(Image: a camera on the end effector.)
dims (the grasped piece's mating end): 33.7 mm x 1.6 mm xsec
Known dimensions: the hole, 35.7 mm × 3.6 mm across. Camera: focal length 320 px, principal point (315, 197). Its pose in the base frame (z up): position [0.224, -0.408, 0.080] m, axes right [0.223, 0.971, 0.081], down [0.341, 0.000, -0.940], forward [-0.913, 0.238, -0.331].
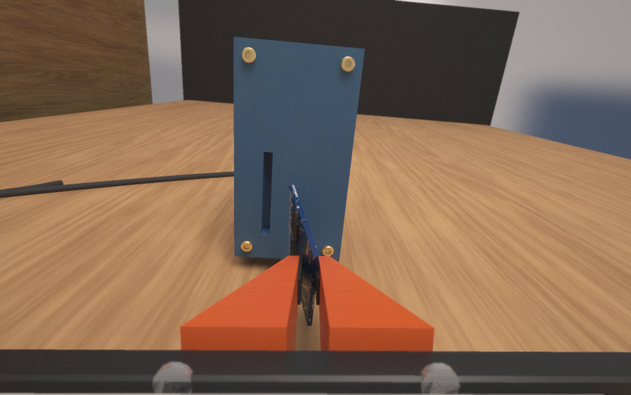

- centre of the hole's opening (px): (266, 195)
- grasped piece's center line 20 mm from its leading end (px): (302, 258)
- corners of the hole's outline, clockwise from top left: (263, 151), (272, 152), (269, 235), (261, 234)
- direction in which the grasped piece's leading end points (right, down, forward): [-0.25, -0.59, 0.77]
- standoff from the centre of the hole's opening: 9.4 mm
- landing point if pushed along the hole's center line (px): (291, 211)
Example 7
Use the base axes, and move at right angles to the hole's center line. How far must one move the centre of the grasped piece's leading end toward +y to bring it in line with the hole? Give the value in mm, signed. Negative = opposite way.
-10.3
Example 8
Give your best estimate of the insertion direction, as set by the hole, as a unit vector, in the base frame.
[-0.98, 0.20, 0.00]
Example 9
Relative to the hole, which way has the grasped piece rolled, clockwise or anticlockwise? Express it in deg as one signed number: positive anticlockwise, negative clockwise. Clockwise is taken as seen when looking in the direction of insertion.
3
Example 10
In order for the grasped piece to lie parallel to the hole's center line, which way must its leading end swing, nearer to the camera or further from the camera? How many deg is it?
further, 14°
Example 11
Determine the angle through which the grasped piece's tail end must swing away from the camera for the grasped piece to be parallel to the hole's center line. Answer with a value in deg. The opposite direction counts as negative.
-14
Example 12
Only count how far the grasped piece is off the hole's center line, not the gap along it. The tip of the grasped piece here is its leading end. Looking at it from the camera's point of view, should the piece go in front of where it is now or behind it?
front
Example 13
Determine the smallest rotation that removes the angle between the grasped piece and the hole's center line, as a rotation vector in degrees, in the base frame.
[-3, -16, -15]
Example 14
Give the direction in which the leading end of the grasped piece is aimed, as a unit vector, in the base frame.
[-0.96, -0.06, 0.28]
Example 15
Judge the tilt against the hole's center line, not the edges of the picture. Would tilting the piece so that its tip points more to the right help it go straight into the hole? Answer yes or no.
yes
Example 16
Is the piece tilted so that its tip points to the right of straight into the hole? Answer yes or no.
no
